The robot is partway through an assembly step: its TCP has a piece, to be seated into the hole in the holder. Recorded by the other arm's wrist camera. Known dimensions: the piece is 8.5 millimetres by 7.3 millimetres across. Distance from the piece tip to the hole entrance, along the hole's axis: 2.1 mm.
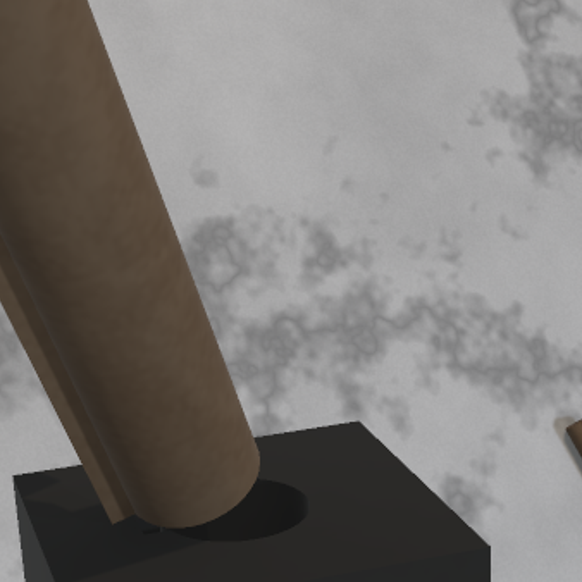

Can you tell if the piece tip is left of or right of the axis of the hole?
left
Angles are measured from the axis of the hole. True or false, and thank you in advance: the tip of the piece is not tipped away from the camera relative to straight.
False
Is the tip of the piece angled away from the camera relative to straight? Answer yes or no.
yes
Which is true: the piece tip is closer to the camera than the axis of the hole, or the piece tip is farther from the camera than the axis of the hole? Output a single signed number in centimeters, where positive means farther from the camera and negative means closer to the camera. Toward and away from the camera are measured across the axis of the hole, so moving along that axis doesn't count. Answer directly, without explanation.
0.0
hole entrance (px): (234, 508)
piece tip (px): (193, 476)
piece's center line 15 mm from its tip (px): (99, 259)
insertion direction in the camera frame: [0.06, 0.93, 0.37]
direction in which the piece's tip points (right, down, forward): [0.27, 0.67, 0.69]
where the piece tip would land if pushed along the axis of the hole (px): (195, 513)
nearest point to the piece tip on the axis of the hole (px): (231, 471)
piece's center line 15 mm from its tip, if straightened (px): (173, 191)
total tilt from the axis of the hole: 26.7°
